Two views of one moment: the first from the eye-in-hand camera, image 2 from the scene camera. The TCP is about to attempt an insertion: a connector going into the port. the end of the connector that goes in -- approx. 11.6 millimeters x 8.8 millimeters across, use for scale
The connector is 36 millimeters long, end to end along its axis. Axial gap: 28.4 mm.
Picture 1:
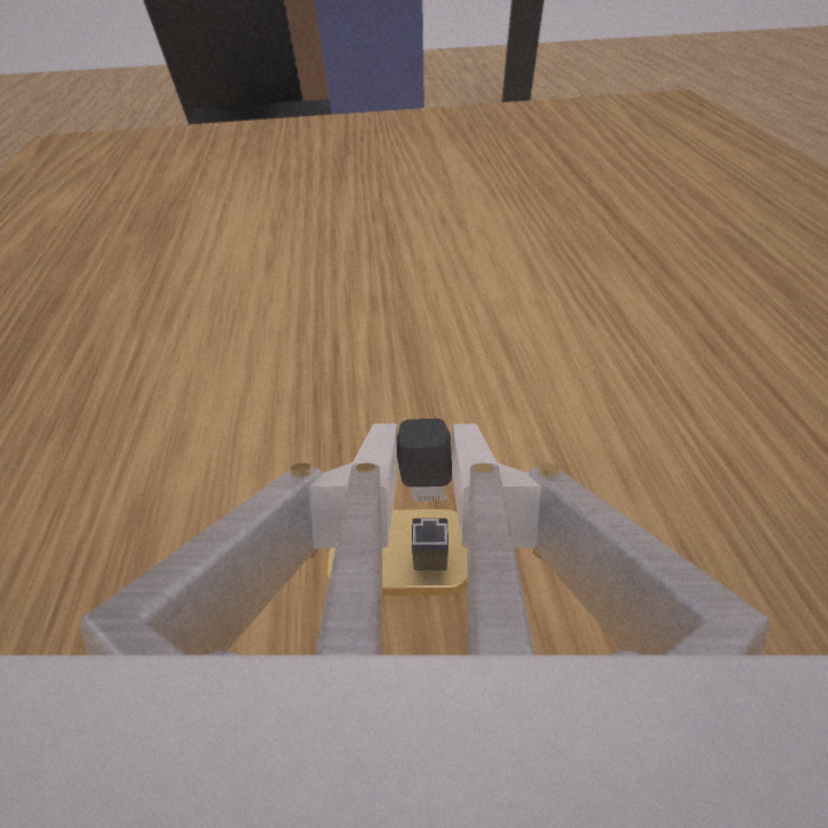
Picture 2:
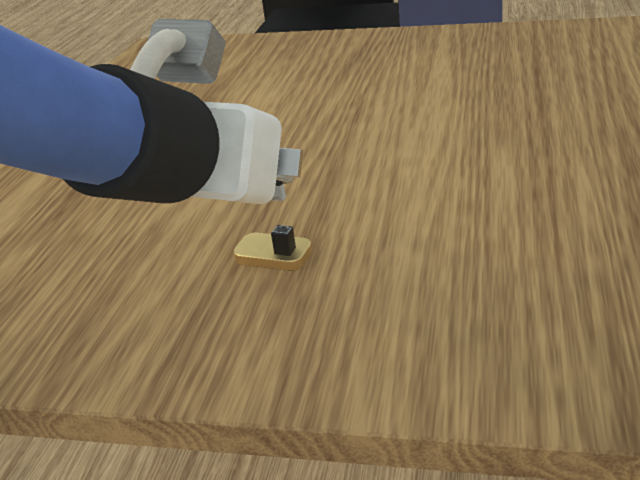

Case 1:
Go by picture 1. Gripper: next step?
Tilt the connector's upper end 3 degrees right, pivoting on its tip. Shift the connector 2 mm to the near side. Then push it straight in.
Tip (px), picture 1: (429, 493)
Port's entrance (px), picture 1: (429, 533)
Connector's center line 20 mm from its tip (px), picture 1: (425, 462)
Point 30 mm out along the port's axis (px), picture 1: (429, 496)
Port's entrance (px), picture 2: (281, 229)
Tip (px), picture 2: (278, 198)
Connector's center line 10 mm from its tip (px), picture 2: (275, 187)
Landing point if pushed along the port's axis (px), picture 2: (282, 228)
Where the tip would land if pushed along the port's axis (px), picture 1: (429, 528)
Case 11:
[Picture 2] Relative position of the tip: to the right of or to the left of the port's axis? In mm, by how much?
Right, 1 mm
